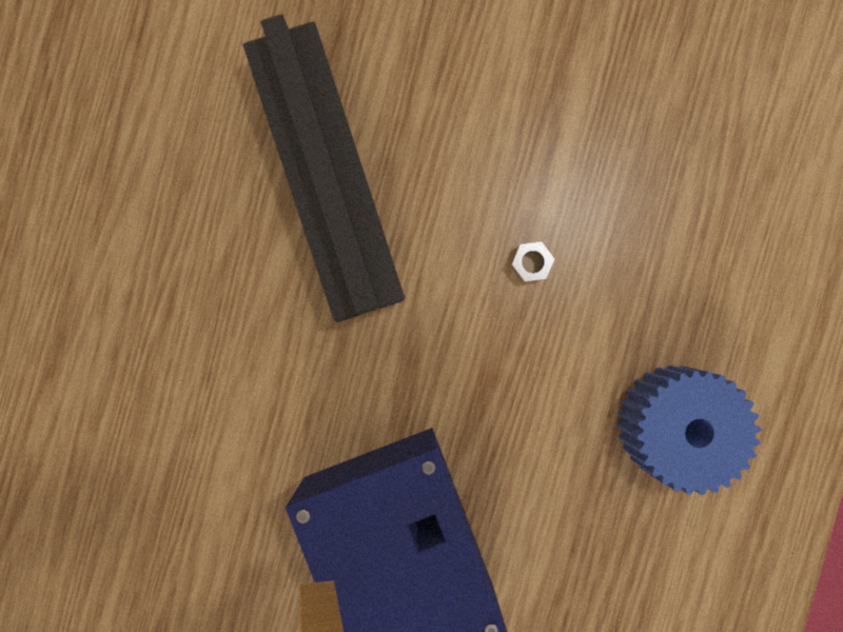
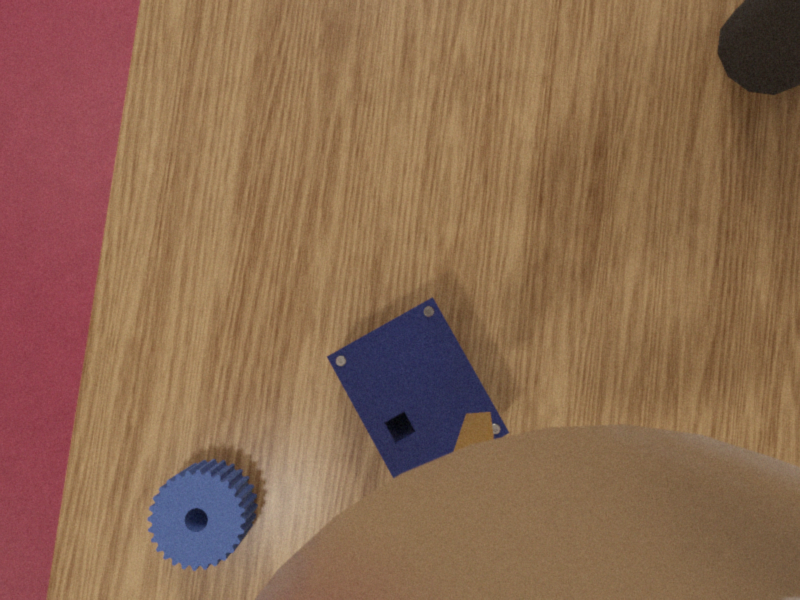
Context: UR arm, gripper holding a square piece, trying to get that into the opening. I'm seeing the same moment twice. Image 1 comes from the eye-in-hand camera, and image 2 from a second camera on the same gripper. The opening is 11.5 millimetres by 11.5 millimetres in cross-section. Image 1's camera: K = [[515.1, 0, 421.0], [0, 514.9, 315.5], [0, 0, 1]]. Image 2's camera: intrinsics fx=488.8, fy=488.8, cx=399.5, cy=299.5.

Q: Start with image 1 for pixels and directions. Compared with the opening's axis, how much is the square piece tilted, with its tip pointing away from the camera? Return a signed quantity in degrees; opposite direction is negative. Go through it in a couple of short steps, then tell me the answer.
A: If it were straight, the square piece would be seen about 31° from end-on
It's seen about 26° from end-on
Its tail end leans 31 - 26 = 5° towards the camera, so its tip points away from the camera
Answer: +5
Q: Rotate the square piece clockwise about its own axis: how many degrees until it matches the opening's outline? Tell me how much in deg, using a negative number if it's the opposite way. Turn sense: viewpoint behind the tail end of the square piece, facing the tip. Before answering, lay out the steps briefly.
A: Across its tip, its midline runs from [299, 601] to [333, 597]
Matched to the opening, that would run from [300, 607] to [332, 591]
So it's rolled about 22° clockwise
Answer: -22
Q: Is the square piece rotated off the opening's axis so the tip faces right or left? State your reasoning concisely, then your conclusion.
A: Tip at [316, 599]
10 mm back along its center line: [318, 615]
If it were straight, that would be at [310, 618]
The difference has a component of 7.4 px right
At about 3.44 px/mm, that's 7.4 / 3.44 = 2.2 mm
Its tail end leans asin(2.2 / 10) = 13° that way, so its tip points left
Answer: left
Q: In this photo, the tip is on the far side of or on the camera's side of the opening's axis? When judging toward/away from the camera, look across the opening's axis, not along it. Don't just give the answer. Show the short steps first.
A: Tip at [316, 599], opening at [426, 533]
Gap along the axis ≈ 37.8 mm
Pushed straight in, it lands at [334, 543]
Its miss has a component of 20.5 px away from the camera
Scale that way ≈ 2.58 px/mm
Offset = 20.5 / 2.58 = 7.9 mm
Answer: far side
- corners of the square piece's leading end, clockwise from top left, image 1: [300, 584], [333, 580], [333, 614], [299, 618]
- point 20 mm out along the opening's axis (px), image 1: [428, 559]
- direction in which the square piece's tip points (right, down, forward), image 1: [-0.25, 0.05, 0.97]
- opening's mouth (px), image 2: [400, 427]
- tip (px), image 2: [479, 424]
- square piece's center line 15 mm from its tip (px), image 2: [477, 435]
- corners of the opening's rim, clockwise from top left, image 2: [384, 422], [404, 411], [415, 431], [395, 443]
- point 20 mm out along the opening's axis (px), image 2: [399, 436]
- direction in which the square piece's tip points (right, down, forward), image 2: [0.22, -0.04, 0.97]
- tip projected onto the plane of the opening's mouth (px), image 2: [468, 410]
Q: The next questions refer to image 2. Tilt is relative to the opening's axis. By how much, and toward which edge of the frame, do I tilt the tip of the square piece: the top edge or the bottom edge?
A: 6° toward the bottom edge
